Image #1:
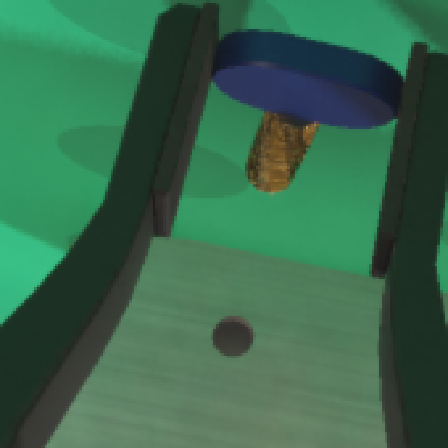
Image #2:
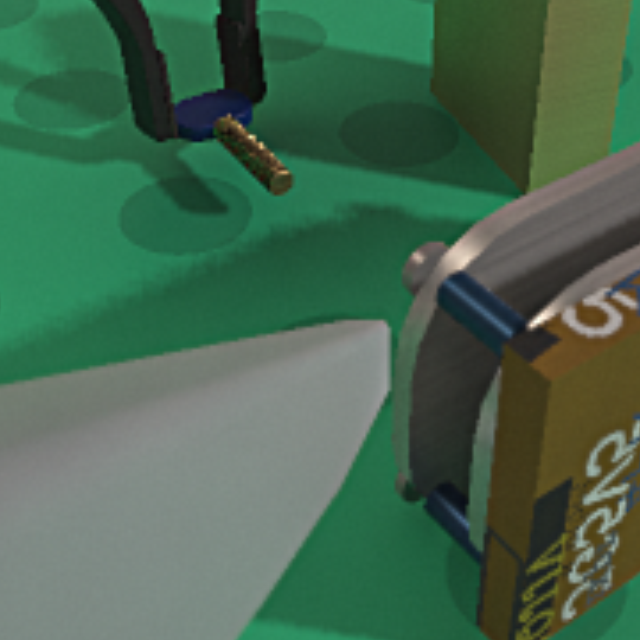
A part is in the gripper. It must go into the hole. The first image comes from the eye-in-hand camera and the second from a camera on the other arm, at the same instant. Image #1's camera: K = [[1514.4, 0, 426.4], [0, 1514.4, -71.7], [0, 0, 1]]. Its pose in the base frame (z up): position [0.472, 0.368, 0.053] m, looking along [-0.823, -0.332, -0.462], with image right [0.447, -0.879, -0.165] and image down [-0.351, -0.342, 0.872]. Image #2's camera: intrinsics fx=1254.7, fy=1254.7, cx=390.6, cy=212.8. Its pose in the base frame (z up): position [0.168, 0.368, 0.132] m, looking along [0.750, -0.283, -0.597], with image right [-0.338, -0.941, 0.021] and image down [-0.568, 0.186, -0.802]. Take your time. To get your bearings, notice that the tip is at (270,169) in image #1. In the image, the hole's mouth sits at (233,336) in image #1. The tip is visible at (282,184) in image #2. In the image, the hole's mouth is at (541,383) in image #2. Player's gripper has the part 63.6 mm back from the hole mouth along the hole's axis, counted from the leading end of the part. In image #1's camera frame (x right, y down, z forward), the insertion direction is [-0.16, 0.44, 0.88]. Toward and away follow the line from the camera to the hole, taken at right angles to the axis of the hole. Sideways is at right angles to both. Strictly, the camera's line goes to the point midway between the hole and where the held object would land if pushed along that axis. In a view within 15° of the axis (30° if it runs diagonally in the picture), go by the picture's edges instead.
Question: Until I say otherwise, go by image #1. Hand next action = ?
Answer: Swing the part's rear end 3° left, pivoting on its tip. Move the part 1 mm left and 3 mm toward the bottom of the picture. Then guide it straight in.
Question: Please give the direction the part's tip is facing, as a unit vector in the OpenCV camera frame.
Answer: [-0.21, 0.42, 0.88]
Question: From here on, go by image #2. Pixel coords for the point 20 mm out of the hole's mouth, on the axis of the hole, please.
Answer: (447,305)
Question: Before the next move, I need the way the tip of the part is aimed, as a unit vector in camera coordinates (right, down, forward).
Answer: [0.57, 0.51, -0.65]
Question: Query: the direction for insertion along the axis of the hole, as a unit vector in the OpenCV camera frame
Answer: [0.61, 0.48, -0.63]
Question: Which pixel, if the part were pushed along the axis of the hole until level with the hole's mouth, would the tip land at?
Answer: (539,400)
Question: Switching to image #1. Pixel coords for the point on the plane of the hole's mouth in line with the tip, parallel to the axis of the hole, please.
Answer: (239,311)
